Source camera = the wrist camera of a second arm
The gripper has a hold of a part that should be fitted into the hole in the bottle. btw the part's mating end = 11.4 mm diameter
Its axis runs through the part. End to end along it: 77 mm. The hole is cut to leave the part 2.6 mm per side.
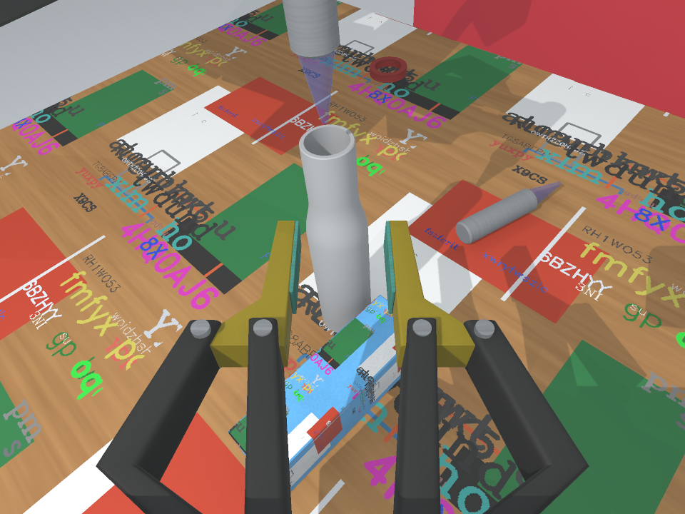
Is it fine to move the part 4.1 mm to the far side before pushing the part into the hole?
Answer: Yes. It's already straight, so go ahead.

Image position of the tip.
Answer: (324,122)

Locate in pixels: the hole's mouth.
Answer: (326,140)

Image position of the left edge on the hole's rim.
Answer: (303,143)

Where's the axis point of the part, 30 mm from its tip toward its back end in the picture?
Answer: (313,31)

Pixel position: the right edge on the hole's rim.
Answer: (350,138)

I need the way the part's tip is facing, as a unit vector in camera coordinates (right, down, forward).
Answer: [0.08, 0.62, 0.78]
